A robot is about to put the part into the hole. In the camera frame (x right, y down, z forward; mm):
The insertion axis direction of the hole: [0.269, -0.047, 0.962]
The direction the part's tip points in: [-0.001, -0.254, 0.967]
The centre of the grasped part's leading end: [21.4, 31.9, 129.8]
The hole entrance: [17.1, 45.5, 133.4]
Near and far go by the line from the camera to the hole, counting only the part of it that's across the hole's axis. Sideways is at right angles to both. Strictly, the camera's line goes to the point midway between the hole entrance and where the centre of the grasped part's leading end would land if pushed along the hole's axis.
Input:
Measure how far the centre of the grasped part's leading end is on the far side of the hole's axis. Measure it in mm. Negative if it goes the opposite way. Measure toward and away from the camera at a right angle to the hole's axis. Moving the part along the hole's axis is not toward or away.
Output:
-14.6

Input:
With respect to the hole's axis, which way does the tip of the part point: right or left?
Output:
Left

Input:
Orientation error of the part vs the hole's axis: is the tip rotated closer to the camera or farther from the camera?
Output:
Closer
